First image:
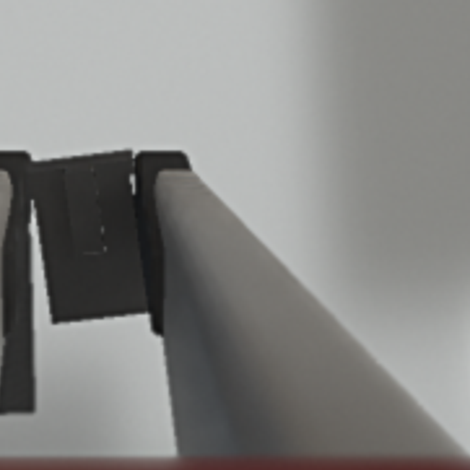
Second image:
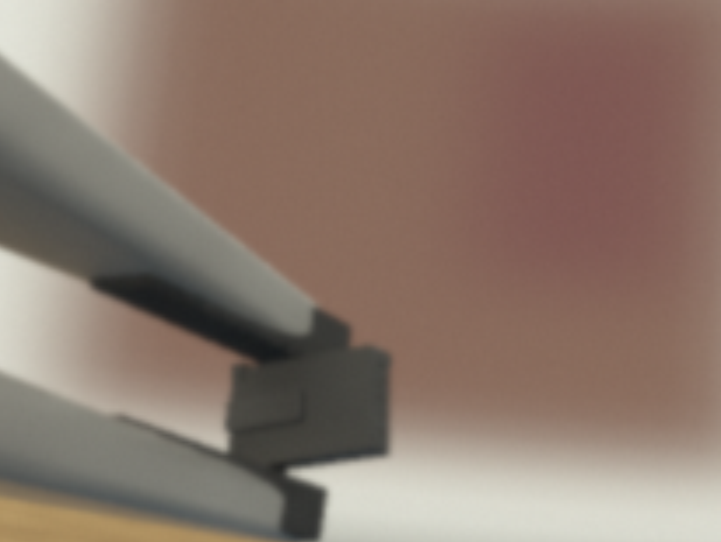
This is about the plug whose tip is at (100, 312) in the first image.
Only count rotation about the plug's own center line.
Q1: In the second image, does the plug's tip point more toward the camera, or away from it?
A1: Toward
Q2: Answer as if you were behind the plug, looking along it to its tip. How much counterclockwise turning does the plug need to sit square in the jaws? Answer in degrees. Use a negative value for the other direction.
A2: 2
